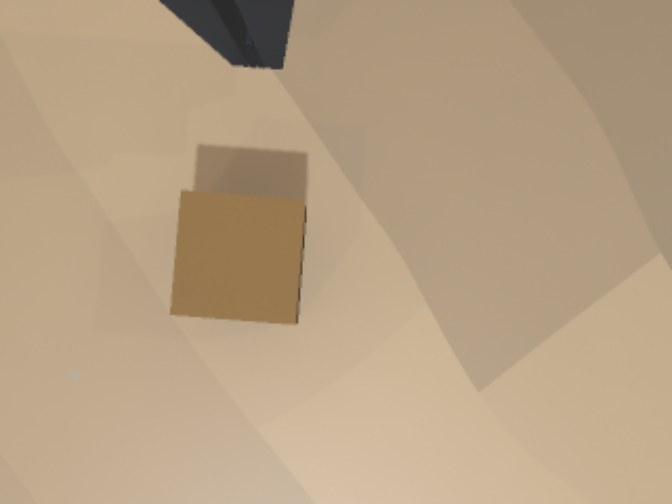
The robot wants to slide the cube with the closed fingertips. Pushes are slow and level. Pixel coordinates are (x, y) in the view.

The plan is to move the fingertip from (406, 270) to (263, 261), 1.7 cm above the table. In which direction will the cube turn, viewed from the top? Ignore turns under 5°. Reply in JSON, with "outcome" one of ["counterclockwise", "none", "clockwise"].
{"outcome": "none"}
